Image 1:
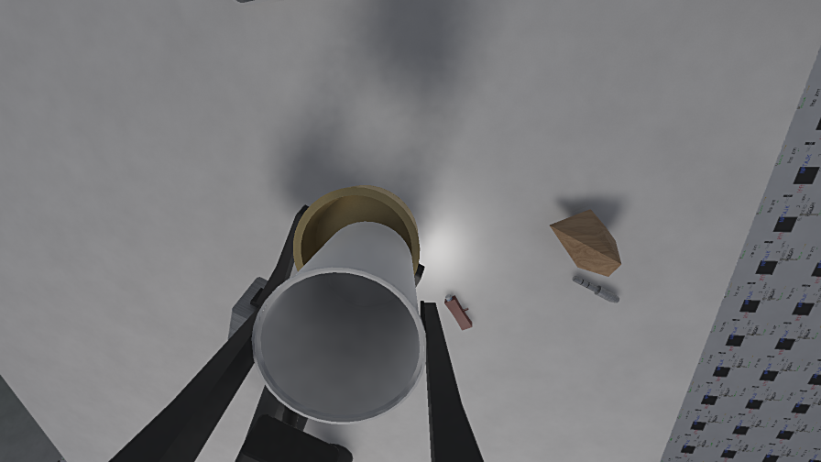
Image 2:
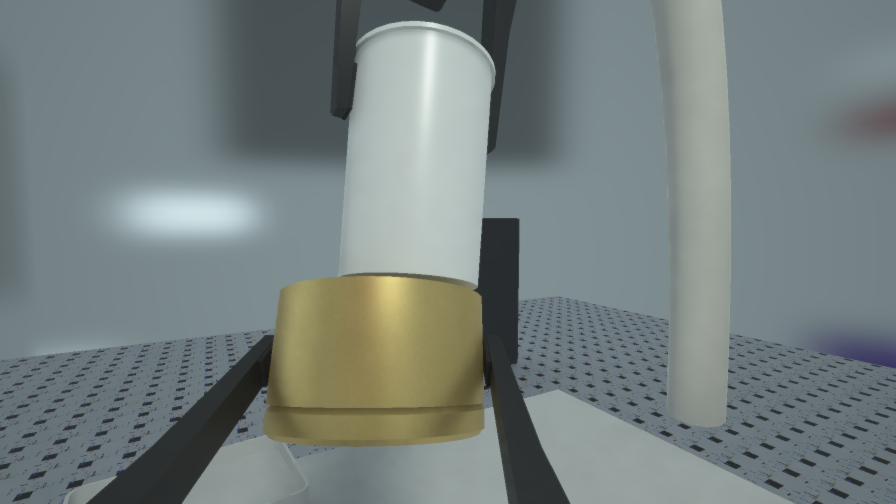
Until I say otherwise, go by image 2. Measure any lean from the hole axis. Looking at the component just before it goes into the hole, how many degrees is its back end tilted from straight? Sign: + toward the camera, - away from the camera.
+5.3°
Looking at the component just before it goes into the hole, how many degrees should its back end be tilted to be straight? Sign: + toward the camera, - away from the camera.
-5.3°
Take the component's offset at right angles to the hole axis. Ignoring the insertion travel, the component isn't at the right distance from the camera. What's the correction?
Move it farther from the camera.
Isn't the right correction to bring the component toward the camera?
No
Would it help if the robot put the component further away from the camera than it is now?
Yes
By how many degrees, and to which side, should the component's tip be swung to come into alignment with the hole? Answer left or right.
2.1 degrees, right
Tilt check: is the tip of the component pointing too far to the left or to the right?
left
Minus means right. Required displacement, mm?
9 mm
